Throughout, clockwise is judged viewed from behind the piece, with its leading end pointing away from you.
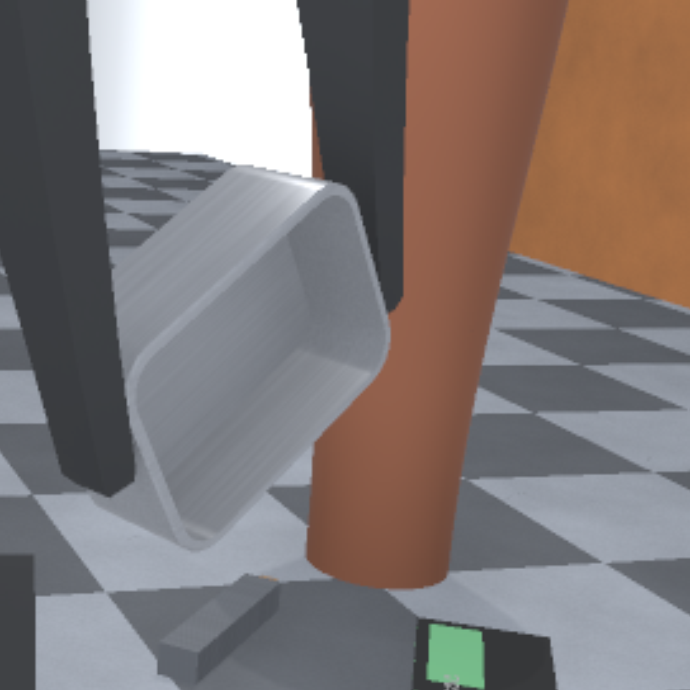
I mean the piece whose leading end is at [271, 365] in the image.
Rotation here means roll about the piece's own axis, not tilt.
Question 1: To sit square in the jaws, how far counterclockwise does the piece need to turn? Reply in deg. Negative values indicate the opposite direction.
14.0

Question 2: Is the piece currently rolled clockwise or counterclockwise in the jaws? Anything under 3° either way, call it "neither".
clockwise
